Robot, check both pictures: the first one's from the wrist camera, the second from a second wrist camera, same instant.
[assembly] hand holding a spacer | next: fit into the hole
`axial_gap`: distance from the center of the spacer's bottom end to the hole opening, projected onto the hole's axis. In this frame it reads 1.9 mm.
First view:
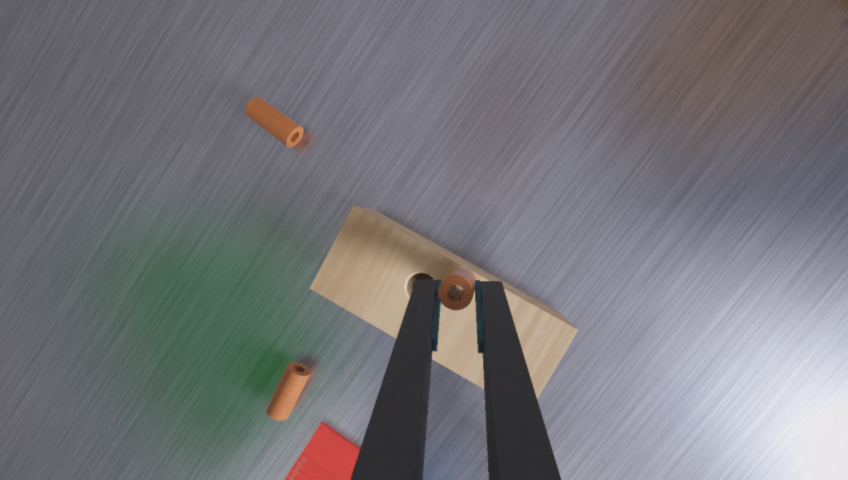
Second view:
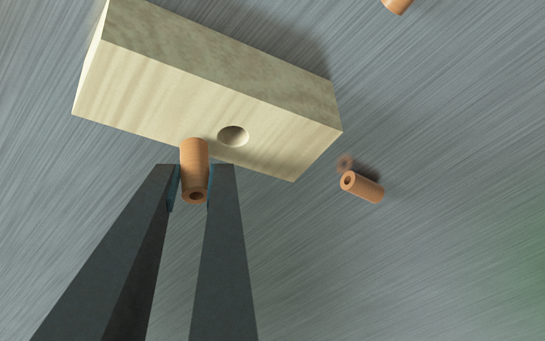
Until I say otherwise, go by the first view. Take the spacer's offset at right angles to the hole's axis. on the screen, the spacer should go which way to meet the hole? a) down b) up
a
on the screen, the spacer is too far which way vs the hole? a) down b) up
b
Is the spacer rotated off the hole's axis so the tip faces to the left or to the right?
Right
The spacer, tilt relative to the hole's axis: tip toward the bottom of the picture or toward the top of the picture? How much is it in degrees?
0°
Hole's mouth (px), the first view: x=421, y=287
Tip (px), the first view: x=461, y=282
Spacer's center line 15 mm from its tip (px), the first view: x=457, y=289
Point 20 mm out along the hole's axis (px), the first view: x=412, y=298
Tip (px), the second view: x=193, y=146
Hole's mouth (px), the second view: x=232, y=136
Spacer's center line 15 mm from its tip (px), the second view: x=195, y=179
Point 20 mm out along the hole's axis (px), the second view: x=234, y=181
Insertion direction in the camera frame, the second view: [-0.08, -0.78, 0.62]
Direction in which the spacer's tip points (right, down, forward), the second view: [-0.13, -0.78, 0.61]
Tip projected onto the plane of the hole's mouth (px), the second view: x=194, y=142
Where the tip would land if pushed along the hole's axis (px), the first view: x=461, y=281
